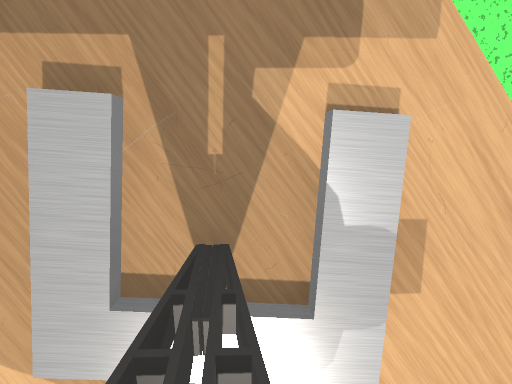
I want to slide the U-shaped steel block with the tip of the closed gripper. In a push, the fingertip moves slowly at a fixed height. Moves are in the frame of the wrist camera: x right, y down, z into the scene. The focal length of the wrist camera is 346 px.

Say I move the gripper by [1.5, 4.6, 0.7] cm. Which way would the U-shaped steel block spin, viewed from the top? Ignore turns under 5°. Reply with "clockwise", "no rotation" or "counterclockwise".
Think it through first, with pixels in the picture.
The push goes from [213, 258] to [258, 383].
In the picture, it goes mostly down.
The center of mass is at [216, 271].
The push's line passes through the center of mass.
Pushing down, through the center of mass, slides it with almost no turn.
Answer: no rotation
